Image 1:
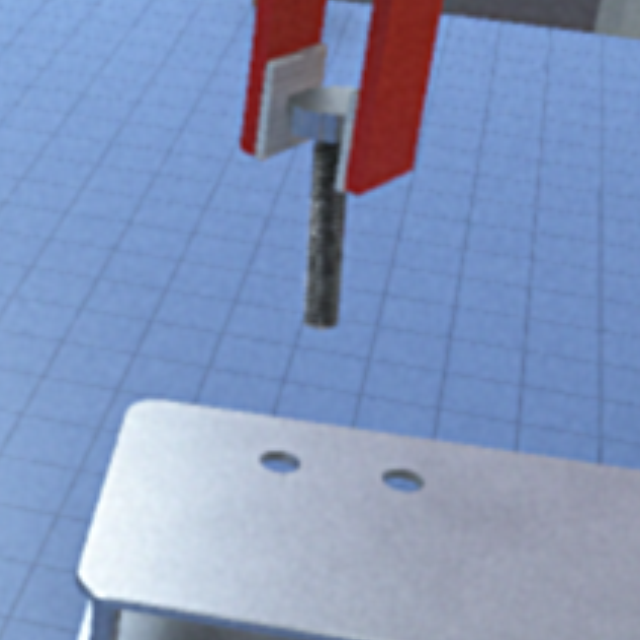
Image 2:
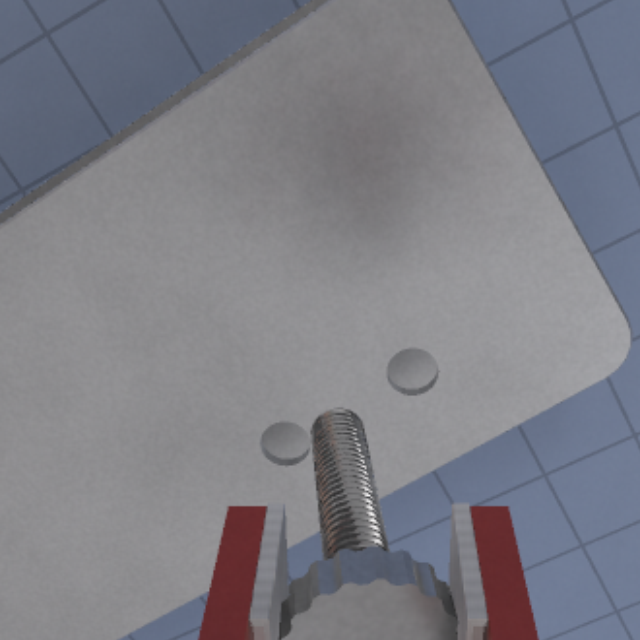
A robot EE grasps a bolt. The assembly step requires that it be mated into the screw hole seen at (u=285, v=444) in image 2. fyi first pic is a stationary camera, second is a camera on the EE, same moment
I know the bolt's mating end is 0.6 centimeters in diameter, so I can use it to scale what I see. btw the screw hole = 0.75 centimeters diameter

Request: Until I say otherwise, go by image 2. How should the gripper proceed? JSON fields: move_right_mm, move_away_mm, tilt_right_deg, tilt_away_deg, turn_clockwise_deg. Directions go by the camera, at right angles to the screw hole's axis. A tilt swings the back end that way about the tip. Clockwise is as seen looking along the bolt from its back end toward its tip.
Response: {"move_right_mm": -6.3, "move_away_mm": 21.9, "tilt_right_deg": -5, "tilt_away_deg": 1, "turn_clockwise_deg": 0}
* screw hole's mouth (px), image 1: (403, 480)
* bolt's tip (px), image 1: (320, 323)
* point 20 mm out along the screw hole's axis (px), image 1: (422, 382)
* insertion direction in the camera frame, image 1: [-0.04, 0.84, 0.53]
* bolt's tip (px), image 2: (337, 431)
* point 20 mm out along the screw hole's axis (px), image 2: (274, 517)
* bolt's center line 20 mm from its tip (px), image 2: (353, 533)
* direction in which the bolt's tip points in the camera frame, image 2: [-0.10, -0.44, 0.89]
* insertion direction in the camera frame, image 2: [0.00, -0.45, 0.89]
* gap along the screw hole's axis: 35.3 mm
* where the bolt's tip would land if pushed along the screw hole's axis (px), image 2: (344, 311)
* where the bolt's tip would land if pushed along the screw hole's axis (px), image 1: (292, 503)
